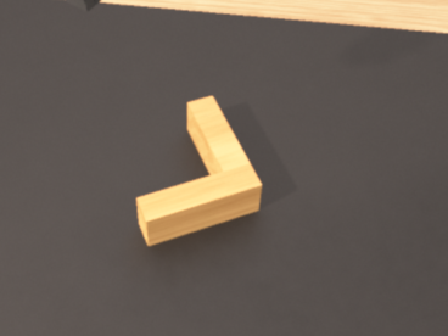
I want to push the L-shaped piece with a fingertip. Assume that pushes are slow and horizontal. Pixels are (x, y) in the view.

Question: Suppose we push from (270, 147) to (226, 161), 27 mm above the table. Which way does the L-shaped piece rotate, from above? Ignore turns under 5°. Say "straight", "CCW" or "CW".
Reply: straight
